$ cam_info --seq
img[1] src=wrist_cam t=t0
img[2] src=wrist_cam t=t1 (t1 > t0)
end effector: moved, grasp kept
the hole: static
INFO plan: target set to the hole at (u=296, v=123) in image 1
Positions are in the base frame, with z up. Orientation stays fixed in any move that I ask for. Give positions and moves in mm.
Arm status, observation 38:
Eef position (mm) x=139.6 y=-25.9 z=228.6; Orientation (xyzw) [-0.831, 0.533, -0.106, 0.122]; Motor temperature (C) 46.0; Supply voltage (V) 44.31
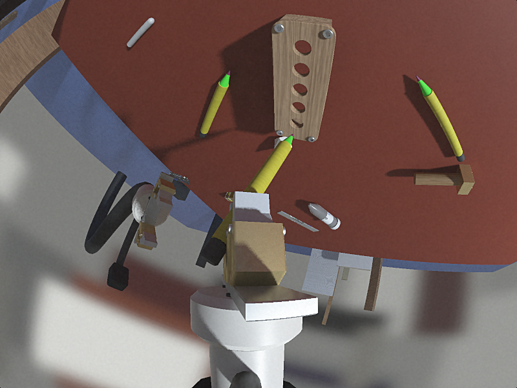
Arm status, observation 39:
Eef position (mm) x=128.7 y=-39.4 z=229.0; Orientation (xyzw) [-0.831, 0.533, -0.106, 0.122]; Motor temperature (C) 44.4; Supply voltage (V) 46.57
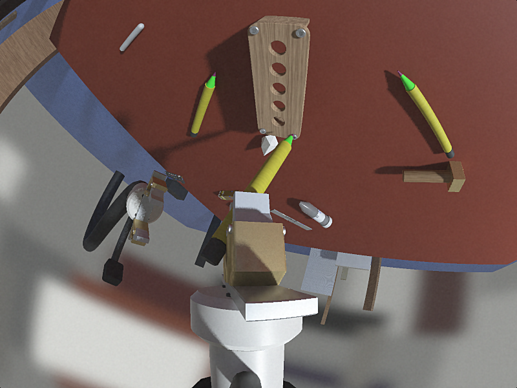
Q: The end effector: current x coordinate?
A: 128.7
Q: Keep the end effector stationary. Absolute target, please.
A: x=128.7 y=-39.4 z=229.0
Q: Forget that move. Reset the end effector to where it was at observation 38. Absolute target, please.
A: x=139.6 y=-25.9 z=228.6
